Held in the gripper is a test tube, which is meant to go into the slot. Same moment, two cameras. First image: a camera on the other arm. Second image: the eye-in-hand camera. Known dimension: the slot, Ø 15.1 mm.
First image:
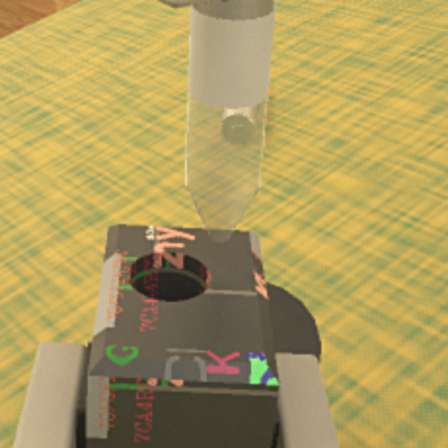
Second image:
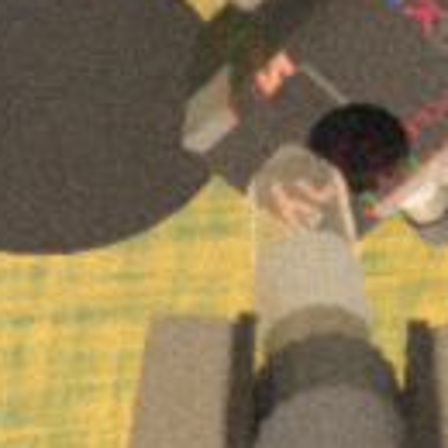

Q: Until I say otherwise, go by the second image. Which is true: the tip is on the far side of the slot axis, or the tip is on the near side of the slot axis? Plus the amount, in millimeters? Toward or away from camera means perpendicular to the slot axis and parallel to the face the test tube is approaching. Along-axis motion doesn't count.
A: 2.9 mm to the near side
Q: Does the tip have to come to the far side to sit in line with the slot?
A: Yes
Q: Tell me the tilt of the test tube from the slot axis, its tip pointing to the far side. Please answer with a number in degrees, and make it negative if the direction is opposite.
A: 1.4
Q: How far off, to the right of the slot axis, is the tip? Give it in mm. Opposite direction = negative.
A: -9.7
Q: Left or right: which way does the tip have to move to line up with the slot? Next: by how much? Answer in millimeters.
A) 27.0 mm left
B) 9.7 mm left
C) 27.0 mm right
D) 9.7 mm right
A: D
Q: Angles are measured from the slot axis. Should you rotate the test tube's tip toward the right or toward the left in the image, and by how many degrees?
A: Toward the right, 4.2°
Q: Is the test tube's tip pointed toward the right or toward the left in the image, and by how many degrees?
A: Toward the left, 4.2°
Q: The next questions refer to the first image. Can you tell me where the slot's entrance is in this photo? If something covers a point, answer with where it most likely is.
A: x=169, y=275
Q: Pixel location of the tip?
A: x=219, y=236
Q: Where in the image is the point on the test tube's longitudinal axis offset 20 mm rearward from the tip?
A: x=224, y=142
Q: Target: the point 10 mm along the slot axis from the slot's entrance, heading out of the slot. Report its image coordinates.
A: x=172, y=228
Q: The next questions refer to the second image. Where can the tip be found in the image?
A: x=290, y=153
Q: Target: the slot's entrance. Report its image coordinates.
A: x=358, y=149
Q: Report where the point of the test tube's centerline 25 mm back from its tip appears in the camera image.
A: x=304, y=253
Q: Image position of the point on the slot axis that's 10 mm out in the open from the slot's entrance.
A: x=361, y=186
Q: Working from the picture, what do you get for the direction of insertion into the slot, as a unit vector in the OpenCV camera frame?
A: [-0.01, -0.37, 0.93]
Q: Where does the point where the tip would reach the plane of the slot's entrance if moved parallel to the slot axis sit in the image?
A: x=290, y=133
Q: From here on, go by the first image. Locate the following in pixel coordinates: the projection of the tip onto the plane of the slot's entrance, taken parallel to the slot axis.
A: x=216, y=261
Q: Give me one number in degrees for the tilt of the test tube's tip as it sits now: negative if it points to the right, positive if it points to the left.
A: -1.6°
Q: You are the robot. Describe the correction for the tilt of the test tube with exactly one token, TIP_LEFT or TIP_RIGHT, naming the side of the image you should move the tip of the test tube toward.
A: TIP_LEFT
